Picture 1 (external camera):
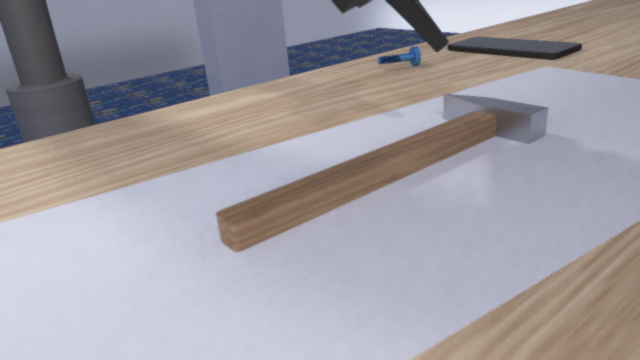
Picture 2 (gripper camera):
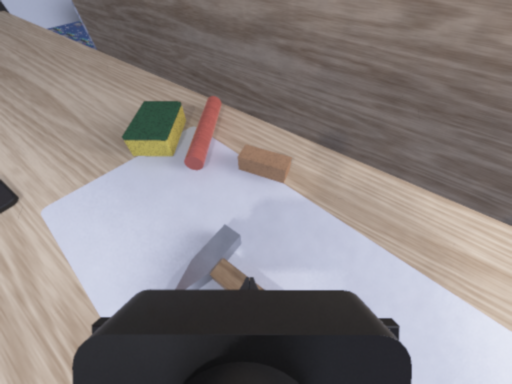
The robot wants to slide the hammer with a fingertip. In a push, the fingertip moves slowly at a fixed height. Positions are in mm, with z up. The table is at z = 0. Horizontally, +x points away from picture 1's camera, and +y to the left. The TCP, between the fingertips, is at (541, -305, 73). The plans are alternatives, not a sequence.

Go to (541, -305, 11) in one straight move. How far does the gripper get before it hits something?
About 55 mm

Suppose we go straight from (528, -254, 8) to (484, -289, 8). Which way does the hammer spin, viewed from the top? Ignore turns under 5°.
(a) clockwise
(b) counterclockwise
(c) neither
b

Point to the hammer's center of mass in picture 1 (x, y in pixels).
(481, 123)

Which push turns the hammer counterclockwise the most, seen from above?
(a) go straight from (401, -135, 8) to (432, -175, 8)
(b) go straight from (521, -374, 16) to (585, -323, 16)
(b)

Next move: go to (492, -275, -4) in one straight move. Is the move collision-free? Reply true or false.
false

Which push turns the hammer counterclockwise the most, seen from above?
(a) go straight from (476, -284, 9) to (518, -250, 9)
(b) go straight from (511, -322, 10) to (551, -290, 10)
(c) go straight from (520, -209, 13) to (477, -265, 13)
(c)

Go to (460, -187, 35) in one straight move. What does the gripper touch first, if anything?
Nothing

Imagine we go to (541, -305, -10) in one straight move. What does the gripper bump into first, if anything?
The hammer
